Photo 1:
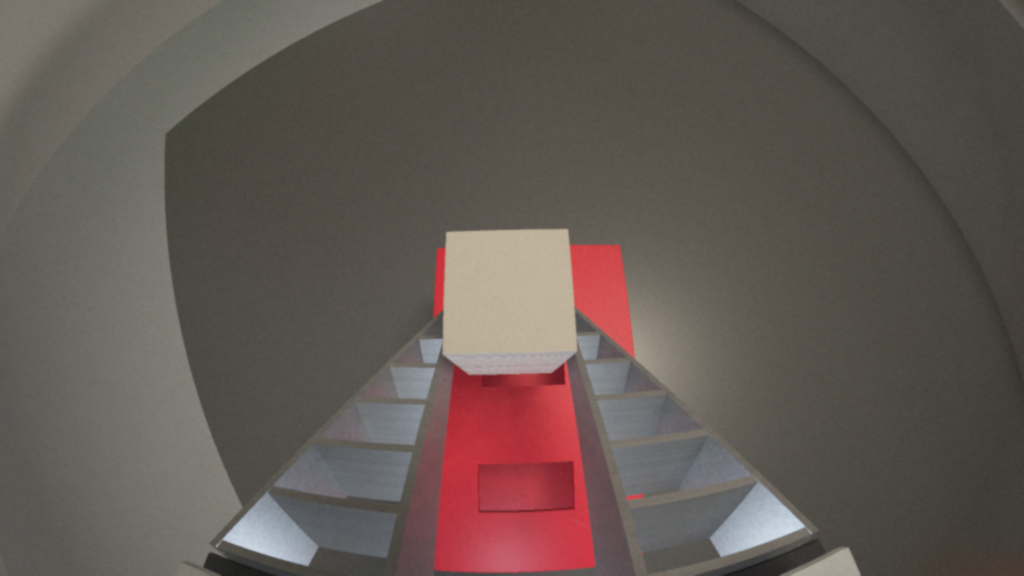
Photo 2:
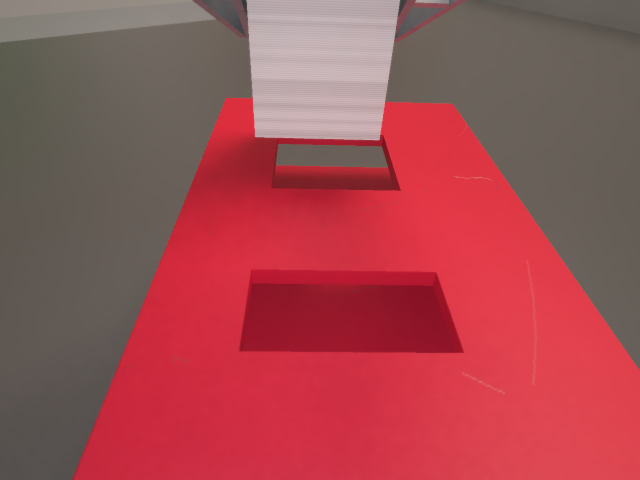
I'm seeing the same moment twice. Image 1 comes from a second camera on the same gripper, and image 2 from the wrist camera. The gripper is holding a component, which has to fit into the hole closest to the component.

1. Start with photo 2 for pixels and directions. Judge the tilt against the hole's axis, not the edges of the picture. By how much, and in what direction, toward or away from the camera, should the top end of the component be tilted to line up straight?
4° away from the camera
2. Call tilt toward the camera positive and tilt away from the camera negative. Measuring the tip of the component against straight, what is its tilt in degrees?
-4°
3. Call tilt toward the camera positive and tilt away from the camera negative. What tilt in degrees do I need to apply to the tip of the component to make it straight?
+4°
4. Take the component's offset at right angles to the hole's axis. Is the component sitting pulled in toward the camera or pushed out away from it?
Pushed out away from the camera, 1.4 mm.
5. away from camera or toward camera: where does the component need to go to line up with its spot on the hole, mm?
toward camera, 1.4 mm
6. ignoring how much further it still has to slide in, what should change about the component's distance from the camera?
make it closer
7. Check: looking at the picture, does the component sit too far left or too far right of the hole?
Too far left
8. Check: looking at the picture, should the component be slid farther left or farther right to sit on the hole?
Farther right
